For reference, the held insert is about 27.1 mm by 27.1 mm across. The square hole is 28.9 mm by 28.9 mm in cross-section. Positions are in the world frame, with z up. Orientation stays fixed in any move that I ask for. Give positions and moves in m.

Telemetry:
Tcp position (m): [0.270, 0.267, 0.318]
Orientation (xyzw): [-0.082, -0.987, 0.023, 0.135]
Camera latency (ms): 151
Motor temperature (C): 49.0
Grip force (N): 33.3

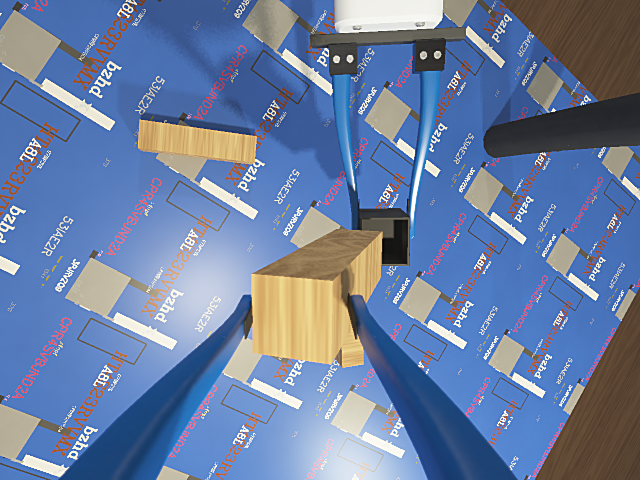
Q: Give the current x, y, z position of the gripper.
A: [0.270, 0.267, 0.318]
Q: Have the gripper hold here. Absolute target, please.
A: [0.270, 0.267, 0.318]
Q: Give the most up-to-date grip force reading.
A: 33.3 N
